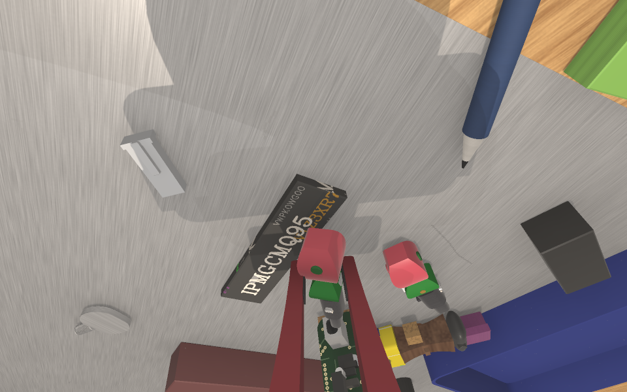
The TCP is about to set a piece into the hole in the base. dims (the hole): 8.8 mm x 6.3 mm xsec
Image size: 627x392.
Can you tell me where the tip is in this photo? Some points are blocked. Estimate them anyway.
[337, 320]

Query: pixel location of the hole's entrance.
[331, 326]

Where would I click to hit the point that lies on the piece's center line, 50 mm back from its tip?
[325, 269]

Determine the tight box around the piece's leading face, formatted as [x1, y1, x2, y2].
[331, 313, 342, 328]

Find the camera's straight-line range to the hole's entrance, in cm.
20.5 cm

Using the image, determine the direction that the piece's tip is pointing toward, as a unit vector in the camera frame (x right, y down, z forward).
[0.15, 0.69, 0.70]

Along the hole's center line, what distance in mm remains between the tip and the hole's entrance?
5.0 mm

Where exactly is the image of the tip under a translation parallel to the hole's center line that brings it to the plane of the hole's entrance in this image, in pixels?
[339, 324]

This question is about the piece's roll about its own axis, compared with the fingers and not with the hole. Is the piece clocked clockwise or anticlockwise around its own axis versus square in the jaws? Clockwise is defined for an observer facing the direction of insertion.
Clockwise

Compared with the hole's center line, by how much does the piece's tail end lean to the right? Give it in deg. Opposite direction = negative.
10

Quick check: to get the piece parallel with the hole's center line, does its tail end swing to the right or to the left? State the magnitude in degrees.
Left, 10 degrees

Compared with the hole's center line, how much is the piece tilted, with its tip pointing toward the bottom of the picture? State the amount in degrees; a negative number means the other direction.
1

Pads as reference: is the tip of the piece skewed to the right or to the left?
Right

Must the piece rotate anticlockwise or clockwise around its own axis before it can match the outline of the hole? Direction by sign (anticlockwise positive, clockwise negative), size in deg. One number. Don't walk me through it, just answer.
20

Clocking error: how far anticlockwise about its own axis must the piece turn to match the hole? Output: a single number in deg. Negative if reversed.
20

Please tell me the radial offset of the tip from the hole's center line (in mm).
4.4 mm
